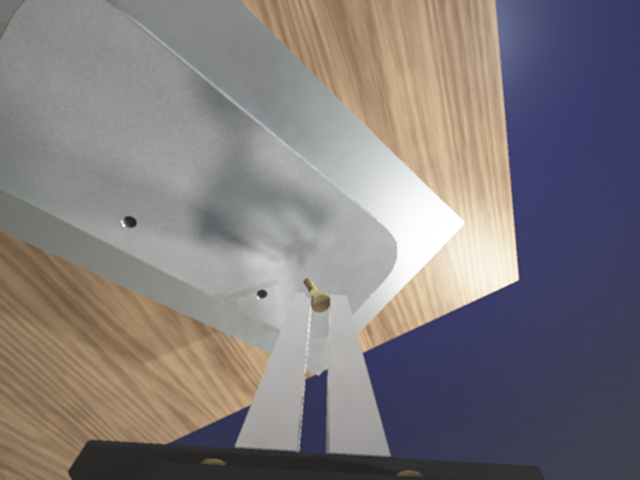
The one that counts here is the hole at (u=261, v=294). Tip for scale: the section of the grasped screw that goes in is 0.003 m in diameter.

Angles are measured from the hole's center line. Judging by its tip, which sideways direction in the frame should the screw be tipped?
Right
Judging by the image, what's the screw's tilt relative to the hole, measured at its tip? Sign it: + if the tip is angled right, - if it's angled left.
-7.4°
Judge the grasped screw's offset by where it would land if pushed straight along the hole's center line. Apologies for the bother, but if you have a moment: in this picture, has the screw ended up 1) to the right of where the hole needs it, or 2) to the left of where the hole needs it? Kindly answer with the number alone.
1
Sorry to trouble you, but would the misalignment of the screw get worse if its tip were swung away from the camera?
Yes
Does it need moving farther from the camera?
Yes.
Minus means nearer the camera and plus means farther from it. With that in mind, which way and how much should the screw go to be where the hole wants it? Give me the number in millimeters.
+6.7 mm
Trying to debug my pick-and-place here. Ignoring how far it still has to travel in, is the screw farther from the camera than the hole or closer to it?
Closer
